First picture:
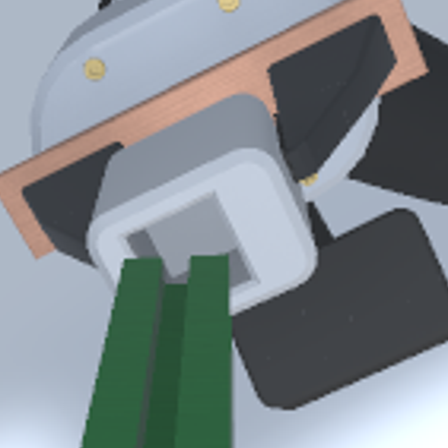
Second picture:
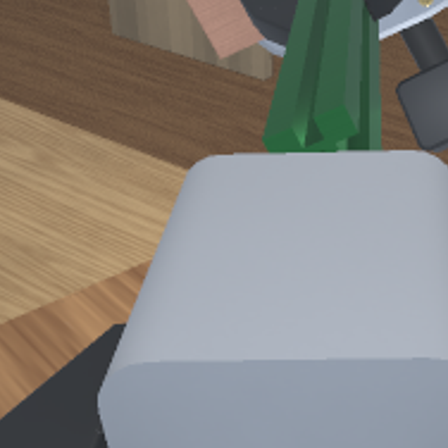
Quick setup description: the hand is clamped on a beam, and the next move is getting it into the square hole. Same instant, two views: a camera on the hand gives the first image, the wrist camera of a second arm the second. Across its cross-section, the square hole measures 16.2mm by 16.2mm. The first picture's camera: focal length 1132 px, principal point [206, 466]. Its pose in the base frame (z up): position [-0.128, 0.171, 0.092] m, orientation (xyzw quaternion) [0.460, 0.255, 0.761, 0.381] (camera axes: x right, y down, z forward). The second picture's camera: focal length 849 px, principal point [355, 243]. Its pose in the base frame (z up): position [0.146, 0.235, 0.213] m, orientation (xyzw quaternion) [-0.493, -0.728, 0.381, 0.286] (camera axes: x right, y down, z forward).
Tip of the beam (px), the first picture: [179, 305]
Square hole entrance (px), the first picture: [189, 260]
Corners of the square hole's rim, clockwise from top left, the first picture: [124, 239], [211, 197], [252, 281], [168, 319]
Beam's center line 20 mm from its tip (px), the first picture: [174, 362]
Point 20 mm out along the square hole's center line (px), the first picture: [186, 305]
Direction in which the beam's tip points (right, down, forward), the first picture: [0.01, -0.50, 0.87]
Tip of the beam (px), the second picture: [322, 160]
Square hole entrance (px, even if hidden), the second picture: [304, 232]
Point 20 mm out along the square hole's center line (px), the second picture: [313, 164]
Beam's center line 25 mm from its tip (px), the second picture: [329, 102]
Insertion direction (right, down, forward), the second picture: [-0.02, 0.54, -0.84]
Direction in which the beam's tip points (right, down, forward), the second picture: [-0.02, 0.52, -0.85]
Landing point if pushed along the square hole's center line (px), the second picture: [311, 255]
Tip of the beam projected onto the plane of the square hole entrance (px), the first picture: [183, 239]

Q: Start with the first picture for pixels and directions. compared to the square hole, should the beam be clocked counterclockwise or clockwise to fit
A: counterclockwise

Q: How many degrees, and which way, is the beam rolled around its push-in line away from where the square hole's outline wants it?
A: 23° clockwise.

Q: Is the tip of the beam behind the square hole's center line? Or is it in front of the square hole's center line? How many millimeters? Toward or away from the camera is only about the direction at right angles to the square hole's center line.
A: 3.6 mm in front

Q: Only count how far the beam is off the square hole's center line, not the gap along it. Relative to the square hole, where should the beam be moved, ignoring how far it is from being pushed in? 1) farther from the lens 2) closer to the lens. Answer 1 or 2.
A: 1
